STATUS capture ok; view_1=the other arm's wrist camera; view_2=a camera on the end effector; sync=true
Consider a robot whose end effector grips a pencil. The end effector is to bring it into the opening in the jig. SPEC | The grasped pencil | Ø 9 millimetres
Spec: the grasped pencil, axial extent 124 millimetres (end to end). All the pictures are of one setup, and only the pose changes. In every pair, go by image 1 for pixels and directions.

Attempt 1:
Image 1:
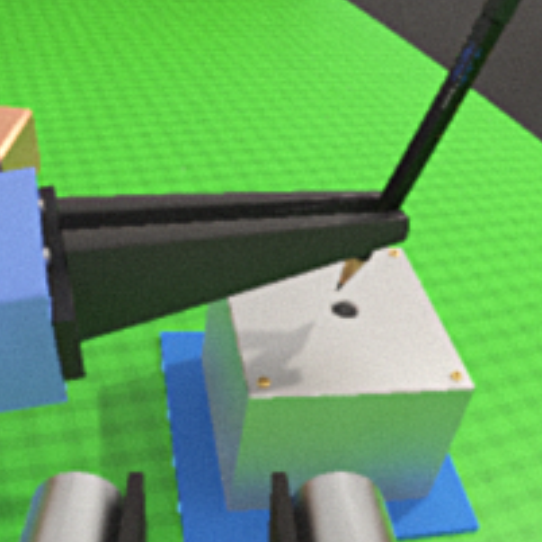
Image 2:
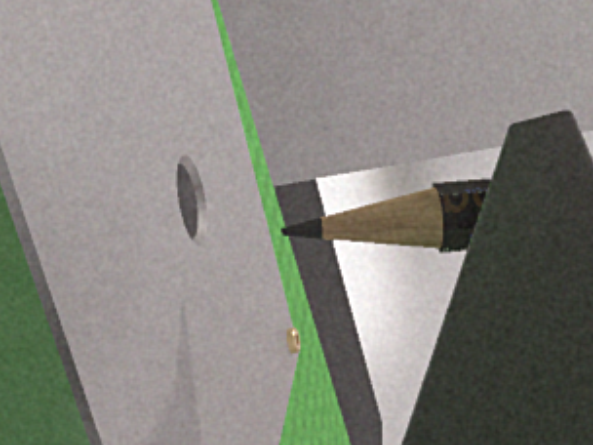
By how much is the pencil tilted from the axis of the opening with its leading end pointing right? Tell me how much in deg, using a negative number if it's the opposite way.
-13.8
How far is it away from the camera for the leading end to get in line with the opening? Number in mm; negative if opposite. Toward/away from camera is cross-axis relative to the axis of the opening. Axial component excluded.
5.9
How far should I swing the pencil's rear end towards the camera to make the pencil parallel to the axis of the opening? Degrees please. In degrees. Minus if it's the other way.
-4.9

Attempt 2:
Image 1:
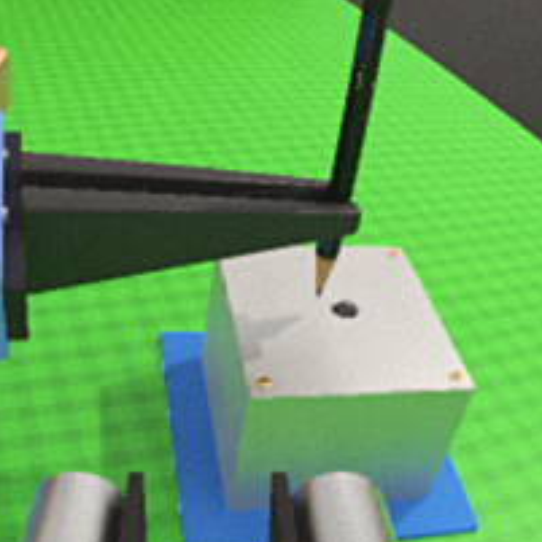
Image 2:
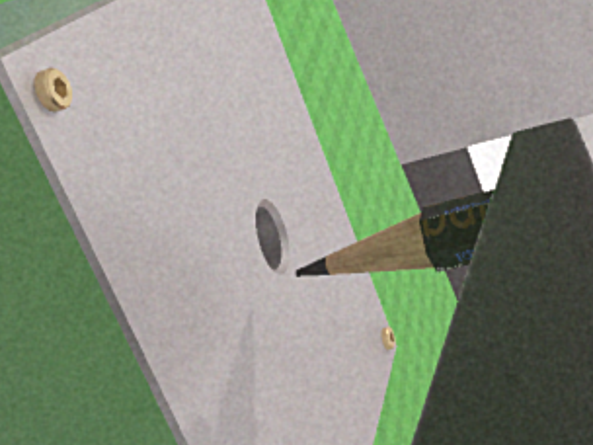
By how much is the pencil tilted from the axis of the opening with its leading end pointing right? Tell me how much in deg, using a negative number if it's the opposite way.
0.0
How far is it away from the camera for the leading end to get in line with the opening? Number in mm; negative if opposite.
5.8
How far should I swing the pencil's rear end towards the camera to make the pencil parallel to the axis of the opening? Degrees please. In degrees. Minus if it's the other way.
0.0

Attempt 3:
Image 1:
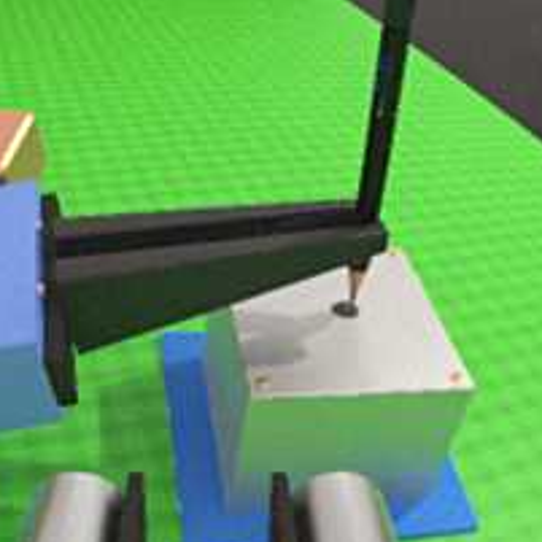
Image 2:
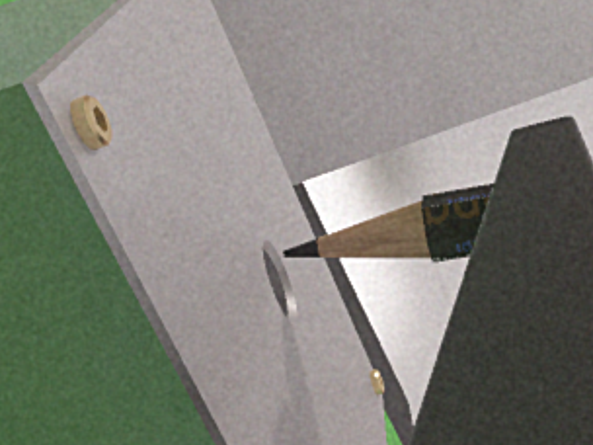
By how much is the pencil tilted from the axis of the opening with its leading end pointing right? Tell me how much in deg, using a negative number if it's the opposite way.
2.7
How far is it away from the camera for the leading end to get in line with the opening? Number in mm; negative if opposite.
-3.2
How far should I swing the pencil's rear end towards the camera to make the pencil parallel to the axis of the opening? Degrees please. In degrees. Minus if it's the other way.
-10.3
